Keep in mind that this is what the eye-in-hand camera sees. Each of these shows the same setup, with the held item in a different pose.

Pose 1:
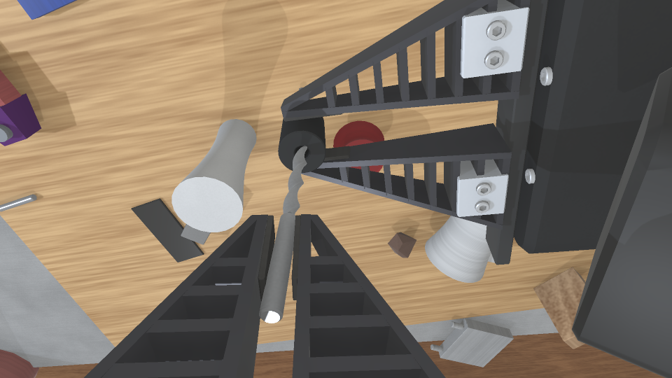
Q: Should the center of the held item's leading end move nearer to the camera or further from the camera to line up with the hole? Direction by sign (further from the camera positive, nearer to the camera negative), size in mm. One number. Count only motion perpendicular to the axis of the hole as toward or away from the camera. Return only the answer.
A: +1.2

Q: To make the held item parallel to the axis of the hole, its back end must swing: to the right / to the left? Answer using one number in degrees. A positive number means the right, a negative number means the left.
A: +3.8

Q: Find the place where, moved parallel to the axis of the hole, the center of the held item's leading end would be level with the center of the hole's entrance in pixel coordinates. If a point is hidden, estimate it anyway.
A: (302, 149)

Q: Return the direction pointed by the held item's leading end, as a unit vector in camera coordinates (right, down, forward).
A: [0.02, -0.56, 0.83]

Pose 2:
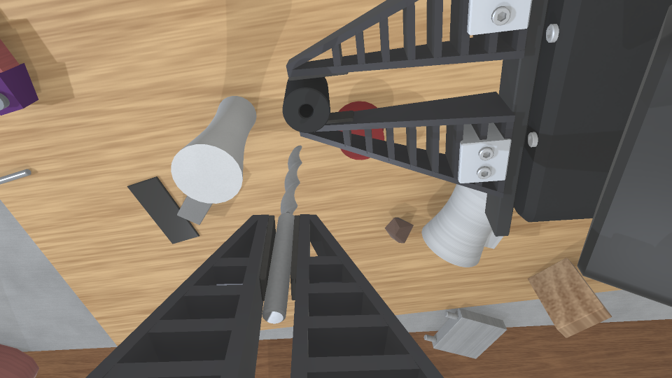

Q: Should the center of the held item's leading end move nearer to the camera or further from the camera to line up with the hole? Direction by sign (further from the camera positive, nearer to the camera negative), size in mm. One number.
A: -10.7

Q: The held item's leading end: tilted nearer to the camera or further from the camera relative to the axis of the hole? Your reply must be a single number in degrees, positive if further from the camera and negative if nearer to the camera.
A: -0.8

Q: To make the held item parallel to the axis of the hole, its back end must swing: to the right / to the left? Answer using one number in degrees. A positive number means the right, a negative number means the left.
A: +1.7

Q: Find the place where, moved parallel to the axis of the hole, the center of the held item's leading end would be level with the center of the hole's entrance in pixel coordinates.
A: (297, 139)

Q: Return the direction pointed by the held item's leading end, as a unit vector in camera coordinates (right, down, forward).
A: [-0.02, -0.56, 0.83]
